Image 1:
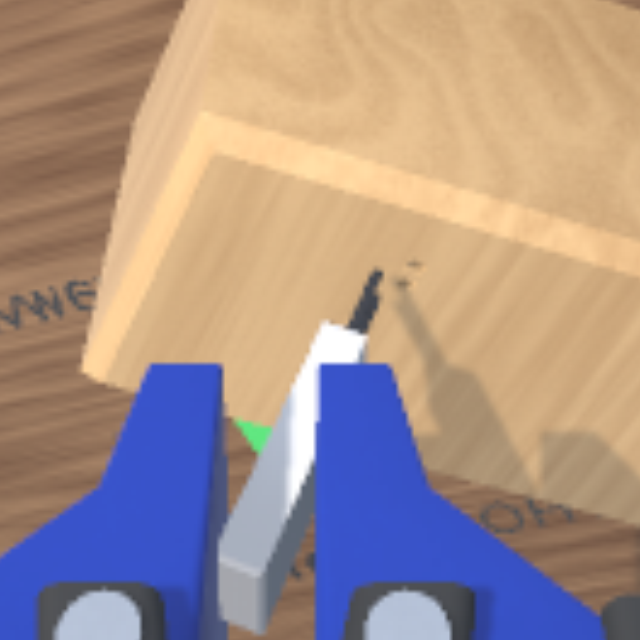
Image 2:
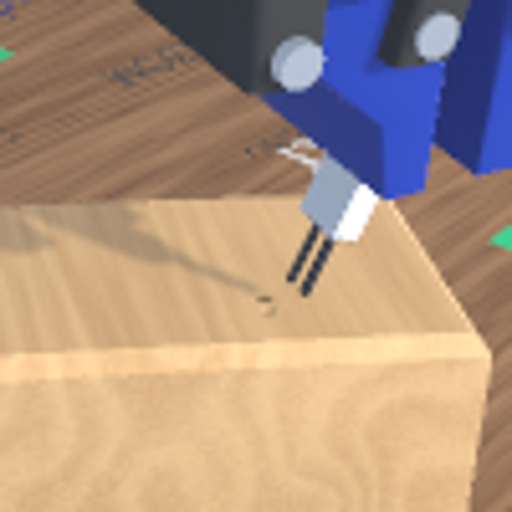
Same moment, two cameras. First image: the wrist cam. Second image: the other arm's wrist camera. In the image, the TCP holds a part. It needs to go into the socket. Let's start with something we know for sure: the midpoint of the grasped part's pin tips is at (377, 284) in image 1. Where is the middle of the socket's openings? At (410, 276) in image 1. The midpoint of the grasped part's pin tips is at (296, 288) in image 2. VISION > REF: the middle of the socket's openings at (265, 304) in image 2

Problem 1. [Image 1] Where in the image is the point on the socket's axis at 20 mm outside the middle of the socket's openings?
(414, 518)
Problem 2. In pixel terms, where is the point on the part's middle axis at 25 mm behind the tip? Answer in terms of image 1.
(254, 557)
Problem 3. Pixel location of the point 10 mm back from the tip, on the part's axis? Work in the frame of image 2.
(337, 205)
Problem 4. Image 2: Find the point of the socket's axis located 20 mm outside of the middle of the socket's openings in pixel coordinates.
(283, 128)
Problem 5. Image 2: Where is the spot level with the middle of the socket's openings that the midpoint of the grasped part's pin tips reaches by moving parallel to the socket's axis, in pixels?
(294, 303)
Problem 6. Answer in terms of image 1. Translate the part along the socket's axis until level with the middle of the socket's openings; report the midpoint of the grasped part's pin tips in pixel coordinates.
(377, 265)
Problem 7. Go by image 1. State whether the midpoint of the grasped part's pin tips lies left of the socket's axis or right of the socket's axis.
left
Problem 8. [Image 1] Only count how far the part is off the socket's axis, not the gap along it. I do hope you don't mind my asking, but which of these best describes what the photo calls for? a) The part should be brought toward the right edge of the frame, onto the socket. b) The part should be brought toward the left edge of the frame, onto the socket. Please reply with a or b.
a
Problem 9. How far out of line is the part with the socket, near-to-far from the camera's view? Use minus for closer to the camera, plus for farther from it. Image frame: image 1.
-1.2 mm
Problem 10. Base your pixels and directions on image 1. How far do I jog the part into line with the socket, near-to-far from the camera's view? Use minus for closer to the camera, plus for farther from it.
+1.2 mm
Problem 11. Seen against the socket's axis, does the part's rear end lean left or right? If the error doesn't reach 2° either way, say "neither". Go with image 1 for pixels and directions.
left
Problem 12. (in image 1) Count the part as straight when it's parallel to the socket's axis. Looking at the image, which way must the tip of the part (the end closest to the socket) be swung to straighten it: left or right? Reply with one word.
left
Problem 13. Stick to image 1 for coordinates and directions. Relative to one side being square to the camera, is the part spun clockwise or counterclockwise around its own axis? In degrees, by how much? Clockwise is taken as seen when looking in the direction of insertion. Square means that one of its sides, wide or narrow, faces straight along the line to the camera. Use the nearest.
Can't tell exactly from this view: probably between 5° counterclockwise and 49° counterclockwise. A closer look or another angle would help.
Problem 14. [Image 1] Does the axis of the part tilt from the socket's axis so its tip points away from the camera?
yes
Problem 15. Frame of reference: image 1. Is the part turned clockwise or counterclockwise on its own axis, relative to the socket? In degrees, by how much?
Hard to tell from this view: probably between 7° clockwise and 37° counterclockwise. A closer look or another angle would help.
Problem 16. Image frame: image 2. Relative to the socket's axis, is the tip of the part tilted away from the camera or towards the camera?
towards
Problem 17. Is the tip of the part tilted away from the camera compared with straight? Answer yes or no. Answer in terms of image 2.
no
